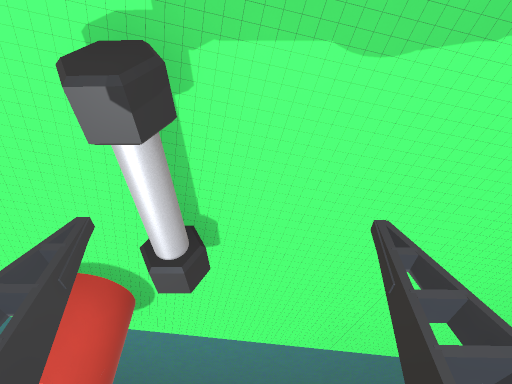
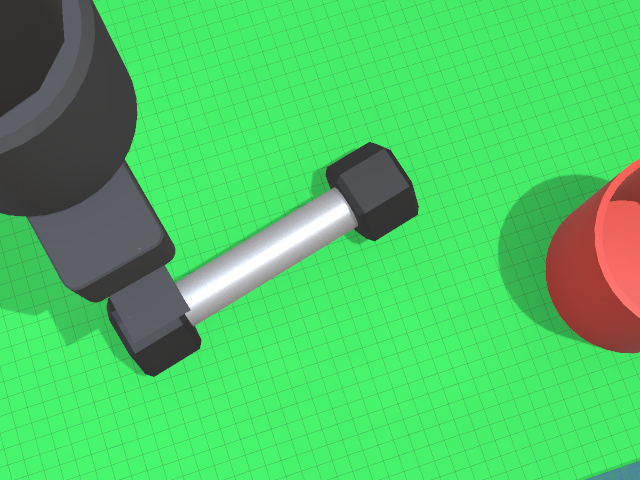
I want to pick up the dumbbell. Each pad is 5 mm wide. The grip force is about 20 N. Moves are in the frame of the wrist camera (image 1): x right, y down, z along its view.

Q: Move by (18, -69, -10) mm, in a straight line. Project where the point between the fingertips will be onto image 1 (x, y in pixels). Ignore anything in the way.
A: (288, 5)

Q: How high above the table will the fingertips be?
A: 44 mm

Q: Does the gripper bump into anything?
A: No
